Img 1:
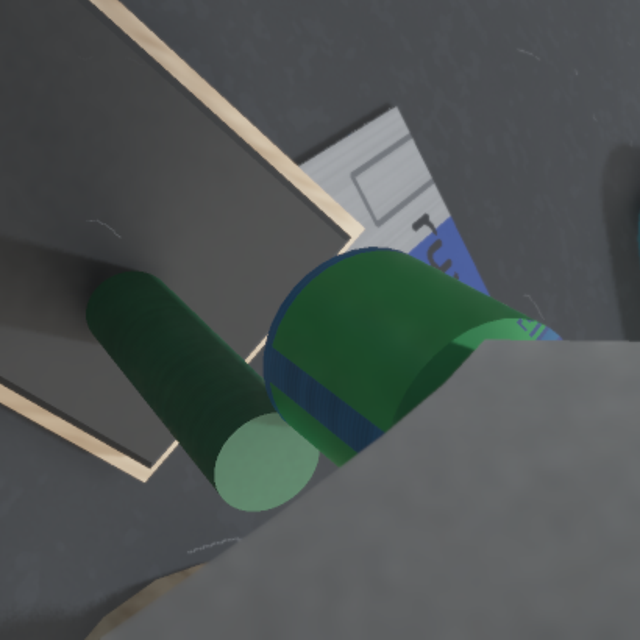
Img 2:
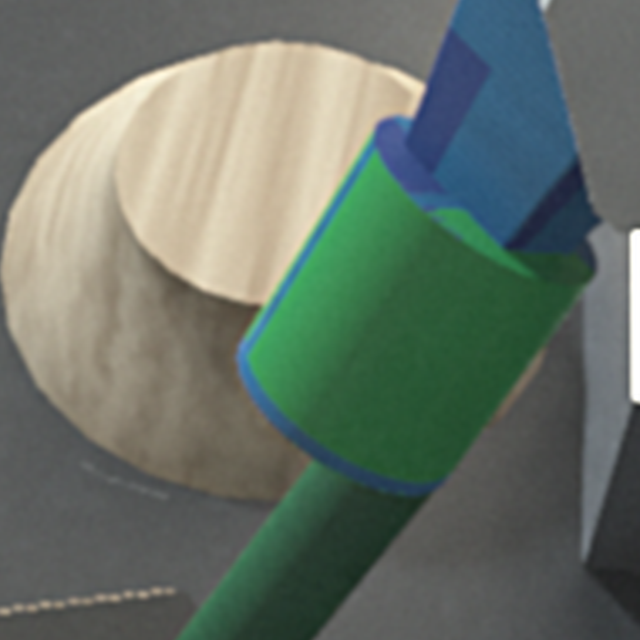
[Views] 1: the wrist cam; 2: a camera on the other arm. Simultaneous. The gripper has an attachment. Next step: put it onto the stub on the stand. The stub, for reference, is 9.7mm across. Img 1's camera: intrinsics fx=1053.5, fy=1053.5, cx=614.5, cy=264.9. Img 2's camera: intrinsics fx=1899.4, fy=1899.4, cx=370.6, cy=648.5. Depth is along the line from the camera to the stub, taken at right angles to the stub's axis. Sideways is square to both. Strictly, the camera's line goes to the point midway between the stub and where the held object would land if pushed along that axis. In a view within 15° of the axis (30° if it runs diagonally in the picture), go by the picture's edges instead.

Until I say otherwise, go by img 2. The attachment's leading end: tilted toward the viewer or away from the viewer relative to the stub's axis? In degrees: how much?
away, 1 deg
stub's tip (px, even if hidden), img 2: (427, 406)
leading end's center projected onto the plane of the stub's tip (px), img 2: (337, 421)
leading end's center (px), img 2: (345, 411)
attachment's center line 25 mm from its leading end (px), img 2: (525, 141)
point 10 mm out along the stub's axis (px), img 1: (315, 514)

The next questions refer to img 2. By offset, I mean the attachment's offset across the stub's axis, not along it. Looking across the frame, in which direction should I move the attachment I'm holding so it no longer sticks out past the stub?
To the right.

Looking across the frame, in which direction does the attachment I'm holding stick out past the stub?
To the left.
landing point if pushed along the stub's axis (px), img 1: (354, 340)
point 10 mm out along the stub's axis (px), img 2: (499, 315)

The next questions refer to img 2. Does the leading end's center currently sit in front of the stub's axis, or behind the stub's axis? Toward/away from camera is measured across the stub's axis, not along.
in front

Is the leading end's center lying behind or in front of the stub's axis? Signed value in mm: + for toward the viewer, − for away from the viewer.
+12.3
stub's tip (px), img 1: (268, 462)
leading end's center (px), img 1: (359, 344)
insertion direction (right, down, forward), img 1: [-0.63, -0.30, 0.72]
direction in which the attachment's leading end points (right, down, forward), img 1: [-0.67, -0.29, 0.68]
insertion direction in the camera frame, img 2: [-0.55, 0.66, 0.52]

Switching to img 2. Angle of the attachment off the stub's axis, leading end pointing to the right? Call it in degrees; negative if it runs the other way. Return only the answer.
+3

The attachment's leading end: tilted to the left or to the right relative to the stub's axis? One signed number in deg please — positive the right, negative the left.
+3
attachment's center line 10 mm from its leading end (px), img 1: (418, 384)

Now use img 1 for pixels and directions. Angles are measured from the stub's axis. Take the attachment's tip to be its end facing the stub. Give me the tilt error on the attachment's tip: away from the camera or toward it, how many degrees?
Toward the camera, 2°
